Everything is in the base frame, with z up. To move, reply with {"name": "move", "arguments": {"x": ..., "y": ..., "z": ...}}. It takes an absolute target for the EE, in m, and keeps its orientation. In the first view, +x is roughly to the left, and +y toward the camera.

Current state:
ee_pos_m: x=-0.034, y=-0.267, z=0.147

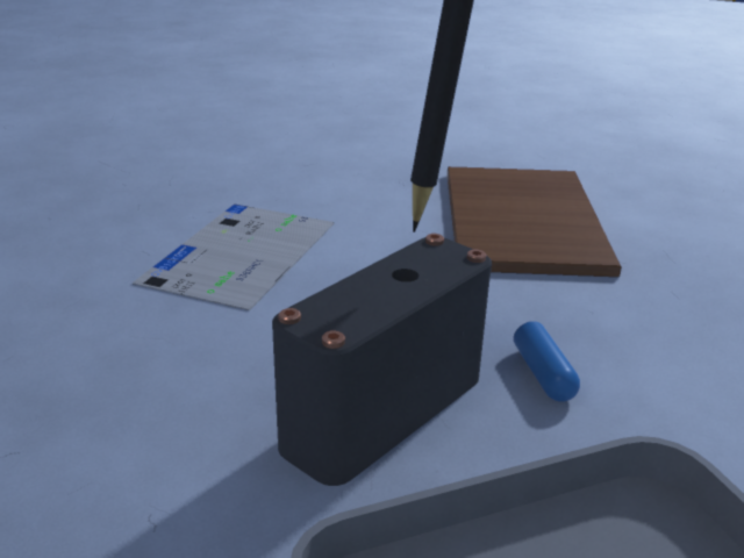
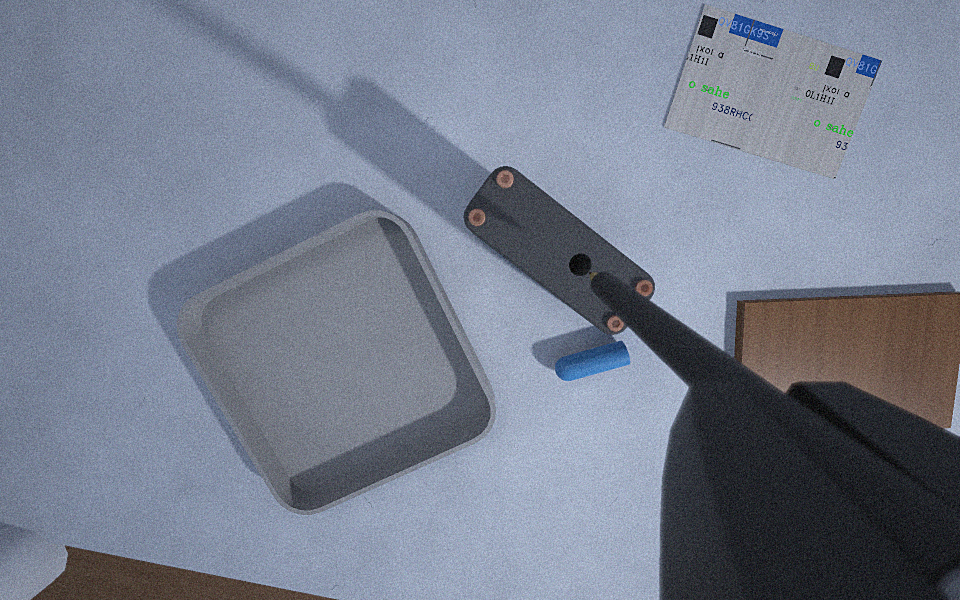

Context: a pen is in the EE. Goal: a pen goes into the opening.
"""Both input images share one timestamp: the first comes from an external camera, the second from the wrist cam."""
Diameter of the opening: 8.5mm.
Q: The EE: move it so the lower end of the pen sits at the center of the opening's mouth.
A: {"name": "move", "arguments": {"x": -0.032, "y": -0.267, "z": 0.132}}
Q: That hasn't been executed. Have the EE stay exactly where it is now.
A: {"name": "move", "arguments": {"x": -0.034, "y": -0.267, "z": 0.147}}
